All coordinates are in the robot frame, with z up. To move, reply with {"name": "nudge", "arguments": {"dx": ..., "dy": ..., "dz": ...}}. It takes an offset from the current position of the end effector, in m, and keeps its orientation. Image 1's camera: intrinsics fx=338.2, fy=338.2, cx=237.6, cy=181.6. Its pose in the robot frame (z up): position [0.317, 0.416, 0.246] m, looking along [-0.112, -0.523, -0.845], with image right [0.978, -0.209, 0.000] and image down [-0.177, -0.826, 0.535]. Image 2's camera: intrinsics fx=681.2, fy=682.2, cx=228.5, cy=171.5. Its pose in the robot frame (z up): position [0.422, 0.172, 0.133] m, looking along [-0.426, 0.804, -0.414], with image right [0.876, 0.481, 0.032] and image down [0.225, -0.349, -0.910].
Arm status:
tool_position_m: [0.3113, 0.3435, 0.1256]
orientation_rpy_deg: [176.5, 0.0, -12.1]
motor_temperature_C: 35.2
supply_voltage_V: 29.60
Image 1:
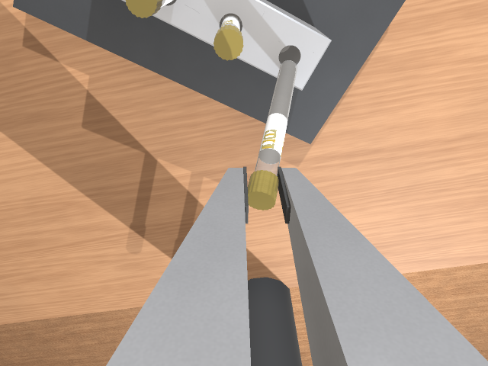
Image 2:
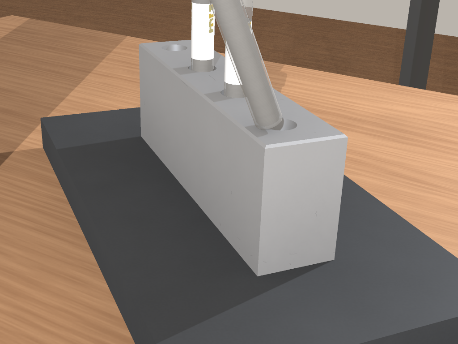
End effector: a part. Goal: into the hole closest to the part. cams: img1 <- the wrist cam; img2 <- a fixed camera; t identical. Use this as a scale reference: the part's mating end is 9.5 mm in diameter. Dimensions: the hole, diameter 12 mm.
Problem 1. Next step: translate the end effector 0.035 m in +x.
{"name": "nudge", "arguments": {"dx": 0.0350, "dy": 0.0000, "dz": 0.0000}}
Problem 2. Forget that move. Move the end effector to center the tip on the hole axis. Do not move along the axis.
{"name": "nudge", "arguments": {"dx": 0.0014, "dy": 0.0049, "dz": 0.0000}}
